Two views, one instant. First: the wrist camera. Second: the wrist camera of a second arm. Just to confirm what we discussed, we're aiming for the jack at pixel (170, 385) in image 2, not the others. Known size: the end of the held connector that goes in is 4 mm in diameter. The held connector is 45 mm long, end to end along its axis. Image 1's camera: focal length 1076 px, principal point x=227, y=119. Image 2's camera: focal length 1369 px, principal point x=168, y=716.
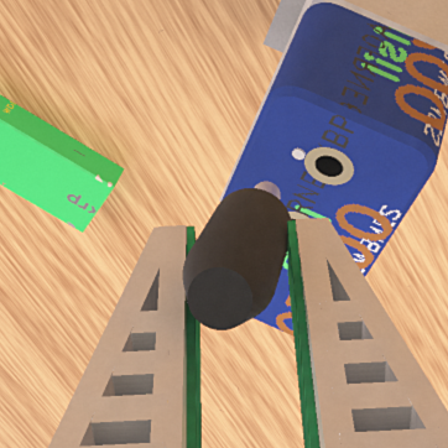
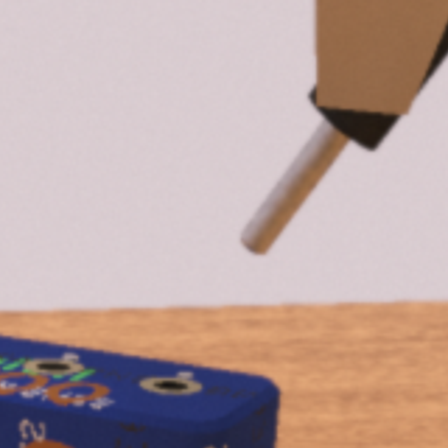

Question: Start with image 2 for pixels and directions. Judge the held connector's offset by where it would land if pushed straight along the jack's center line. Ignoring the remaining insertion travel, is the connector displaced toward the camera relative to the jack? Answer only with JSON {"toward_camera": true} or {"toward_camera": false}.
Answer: {"toward_camera": false}

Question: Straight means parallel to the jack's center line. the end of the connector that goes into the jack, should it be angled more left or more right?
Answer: right

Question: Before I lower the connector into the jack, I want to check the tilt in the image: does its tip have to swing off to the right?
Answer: Yes

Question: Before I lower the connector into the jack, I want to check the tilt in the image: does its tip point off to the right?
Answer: No

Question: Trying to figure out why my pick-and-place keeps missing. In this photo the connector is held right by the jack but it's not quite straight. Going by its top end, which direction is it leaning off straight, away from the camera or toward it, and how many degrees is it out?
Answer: Toward the camera, 11°

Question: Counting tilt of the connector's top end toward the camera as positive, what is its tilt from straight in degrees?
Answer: 11°

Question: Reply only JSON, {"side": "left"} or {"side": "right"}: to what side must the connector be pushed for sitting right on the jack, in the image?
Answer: {"side": "left"}
